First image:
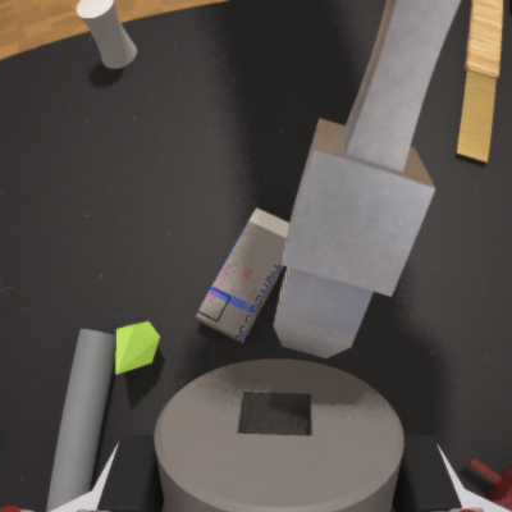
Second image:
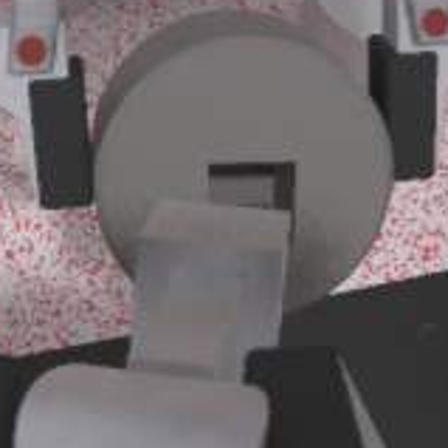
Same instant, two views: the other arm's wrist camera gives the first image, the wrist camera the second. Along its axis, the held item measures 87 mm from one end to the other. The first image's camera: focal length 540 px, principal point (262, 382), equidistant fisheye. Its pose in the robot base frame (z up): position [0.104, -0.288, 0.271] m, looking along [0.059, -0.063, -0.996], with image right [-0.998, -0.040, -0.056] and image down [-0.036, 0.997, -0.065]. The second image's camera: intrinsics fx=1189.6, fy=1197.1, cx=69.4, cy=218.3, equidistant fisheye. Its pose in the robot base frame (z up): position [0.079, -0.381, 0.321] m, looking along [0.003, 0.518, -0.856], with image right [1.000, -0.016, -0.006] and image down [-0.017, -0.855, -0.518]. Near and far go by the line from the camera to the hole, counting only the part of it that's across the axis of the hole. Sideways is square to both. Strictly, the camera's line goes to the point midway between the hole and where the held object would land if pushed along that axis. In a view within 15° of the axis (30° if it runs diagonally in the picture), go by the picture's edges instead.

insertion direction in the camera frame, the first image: [0.00, 0.83, 0.55]

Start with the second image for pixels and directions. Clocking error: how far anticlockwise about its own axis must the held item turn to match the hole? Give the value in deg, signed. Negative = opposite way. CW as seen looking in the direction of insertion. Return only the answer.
+3

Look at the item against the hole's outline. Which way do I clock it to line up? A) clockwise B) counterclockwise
B

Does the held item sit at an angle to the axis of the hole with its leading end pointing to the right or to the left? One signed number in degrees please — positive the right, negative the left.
+10

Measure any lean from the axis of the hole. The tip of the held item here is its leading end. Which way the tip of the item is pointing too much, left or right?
It points too much to the right.
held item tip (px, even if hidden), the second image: (233, 247)
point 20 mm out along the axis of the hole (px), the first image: (277, 314)
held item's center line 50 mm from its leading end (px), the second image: (182, 392)
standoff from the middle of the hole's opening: 15.3 mm
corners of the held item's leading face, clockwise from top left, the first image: (286, 321), (327, 333), (326, 358), (282, 346)
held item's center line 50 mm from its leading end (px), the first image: (405, 44)

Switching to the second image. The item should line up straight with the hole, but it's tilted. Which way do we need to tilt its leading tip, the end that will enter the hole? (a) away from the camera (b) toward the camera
b

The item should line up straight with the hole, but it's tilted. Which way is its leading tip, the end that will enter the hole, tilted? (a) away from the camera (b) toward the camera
a
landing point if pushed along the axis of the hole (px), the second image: (219, 206)
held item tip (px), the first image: (306, 339)
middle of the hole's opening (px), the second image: (251, 205)
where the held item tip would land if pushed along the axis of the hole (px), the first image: (302, 412)
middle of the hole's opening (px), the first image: (276, 411)
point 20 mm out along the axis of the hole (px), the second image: (274, 258)

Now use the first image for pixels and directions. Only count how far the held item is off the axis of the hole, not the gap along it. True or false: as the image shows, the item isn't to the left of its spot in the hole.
True

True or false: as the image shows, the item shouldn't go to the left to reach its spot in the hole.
False
